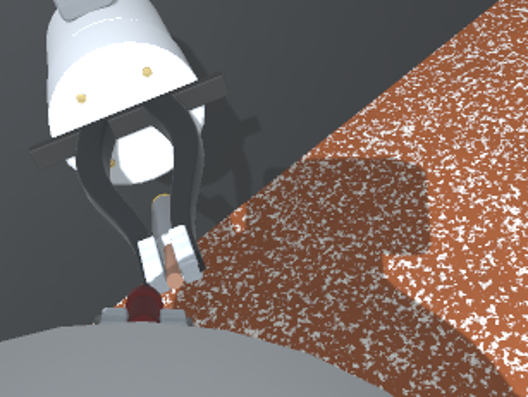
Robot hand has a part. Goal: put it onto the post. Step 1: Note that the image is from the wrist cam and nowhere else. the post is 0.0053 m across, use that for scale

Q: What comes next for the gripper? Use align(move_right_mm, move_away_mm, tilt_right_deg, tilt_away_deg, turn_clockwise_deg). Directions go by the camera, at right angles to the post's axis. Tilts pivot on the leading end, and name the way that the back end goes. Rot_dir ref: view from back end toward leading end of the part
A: align(10.0, -2.9, 0, 11, 0)
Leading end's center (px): (144, 303)
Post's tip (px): (174, 281)
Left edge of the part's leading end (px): (126, 304)
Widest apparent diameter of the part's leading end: 38 px
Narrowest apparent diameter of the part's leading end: 36 px
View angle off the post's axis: 16°
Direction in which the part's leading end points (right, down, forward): [0.03, 0.16, 0.99]
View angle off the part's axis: 7°
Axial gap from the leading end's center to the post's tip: 12.4 mm
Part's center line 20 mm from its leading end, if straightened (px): (144, 326)
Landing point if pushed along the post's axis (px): (144, 291)
